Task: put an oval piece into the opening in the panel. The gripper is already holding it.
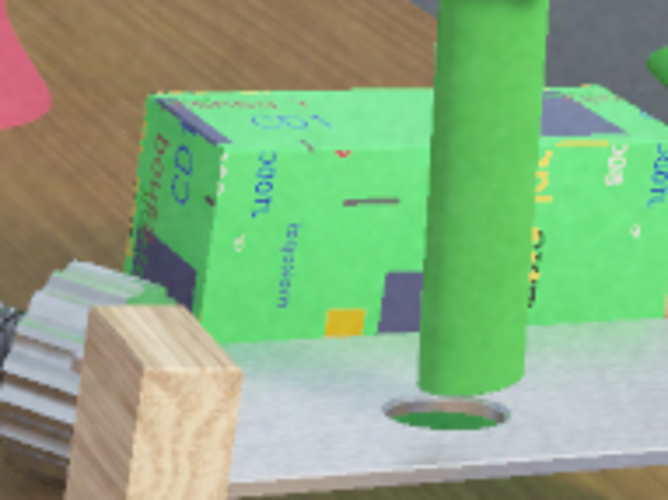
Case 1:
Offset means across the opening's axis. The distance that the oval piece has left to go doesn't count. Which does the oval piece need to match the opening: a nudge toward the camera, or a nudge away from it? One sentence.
It needs a nudge away from the camera.
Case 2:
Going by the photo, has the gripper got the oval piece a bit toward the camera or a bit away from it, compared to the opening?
A bit toward the camera, 4 mm.
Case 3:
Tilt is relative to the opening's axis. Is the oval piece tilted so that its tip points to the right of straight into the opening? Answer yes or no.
yes
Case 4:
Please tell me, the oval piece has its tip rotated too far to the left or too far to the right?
Too far to the right.
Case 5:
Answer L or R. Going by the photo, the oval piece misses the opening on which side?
R
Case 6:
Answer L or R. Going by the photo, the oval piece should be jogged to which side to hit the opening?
L
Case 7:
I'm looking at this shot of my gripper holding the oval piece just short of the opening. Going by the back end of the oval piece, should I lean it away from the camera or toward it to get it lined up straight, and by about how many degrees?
Away from the camera, 6°
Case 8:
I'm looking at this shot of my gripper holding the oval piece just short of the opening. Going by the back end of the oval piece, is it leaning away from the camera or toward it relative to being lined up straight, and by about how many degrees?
Toward the camera, 6°
